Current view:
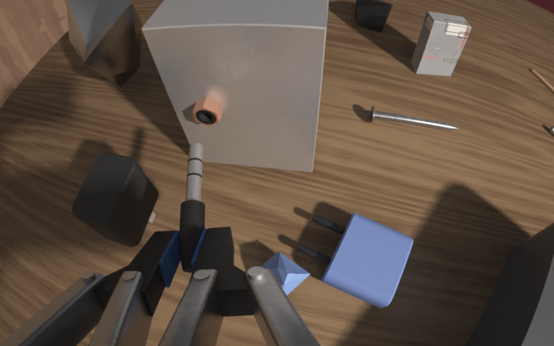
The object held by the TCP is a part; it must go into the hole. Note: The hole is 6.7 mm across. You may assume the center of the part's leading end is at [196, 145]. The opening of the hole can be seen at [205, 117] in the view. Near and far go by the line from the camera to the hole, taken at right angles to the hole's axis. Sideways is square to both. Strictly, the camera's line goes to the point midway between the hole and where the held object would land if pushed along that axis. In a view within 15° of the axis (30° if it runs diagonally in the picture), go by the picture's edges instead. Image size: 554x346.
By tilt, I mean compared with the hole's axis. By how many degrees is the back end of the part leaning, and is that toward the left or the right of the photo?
11.7°, toward the right.
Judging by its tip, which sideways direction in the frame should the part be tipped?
Right
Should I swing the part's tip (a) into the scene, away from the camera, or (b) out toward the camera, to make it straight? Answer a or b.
b
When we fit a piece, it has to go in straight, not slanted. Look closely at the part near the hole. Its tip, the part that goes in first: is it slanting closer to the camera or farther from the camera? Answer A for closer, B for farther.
B
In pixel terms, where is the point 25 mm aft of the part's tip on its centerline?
[193, 194]
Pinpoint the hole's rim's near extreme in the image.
[207, 113]
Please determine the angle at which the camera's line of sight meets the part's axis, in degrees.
53.7
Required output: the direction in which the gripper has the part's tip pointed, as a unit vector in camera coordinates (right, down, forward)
[-0.08, -0.85, 0.52]
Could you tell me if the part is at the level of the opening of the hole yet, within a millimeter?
No
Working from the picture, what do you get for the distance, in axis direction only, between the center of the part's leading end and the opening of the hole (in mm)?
16.6
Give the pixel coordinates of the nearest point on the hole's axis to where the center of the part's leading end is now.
[196, 145]
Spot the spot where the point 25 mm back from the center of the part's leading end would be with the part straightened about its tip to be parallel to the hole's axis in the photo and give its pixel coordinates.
[180, 194]
